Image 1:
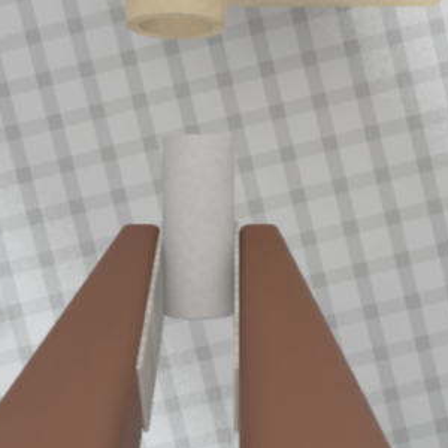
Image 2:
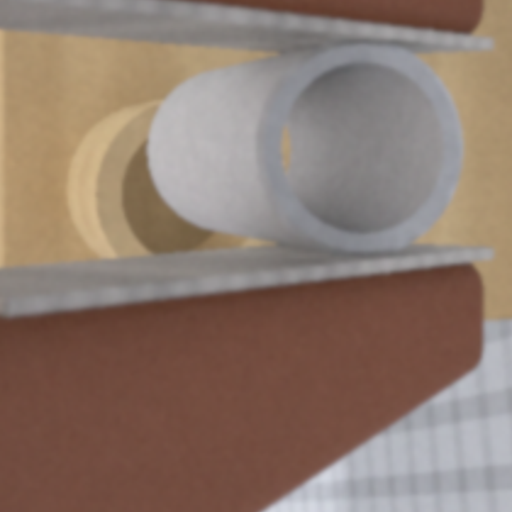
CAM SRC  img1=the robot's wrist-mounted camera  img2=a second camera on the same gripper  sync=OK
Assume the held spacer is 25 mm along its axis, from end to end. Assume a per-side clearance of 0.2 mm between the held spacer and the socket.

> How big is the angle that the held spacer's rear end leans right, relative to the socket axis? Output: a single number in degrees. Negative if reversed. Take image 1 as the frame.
0
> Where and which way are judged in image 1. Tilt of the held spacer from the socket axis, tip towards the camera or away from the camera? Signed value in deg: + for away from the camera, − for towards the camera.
0
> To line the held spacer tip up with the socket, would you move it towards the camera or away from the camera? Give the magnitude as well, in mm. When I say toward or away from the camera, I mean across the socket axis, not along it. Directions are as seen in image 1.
away, 2 mm
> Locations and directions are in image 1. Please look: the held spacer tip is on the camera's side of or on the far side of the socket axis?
camera's side
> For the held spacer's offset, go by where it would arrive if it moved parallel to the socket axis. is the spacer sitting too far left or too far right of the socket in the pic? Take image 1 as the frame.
too far right
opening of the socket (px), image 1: [176, 27]
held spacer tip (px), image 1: [198, 138]
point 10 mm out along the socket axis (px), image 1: [176, 97]
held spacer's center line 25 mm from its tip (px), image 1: [199, 312]
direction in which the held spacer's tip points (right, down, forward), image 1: [-0.01, -1.00, -0.04]
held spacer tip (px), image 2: [229, 150]
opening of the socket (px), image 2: [194, 193]
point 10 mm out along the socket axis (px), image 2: [227, 198]
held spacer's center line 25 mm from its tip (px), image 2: [362, 147]
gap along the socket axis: 16 mm
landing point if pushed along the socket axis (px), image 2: [175, 150]
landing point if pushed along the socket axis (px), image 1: [197, 24]
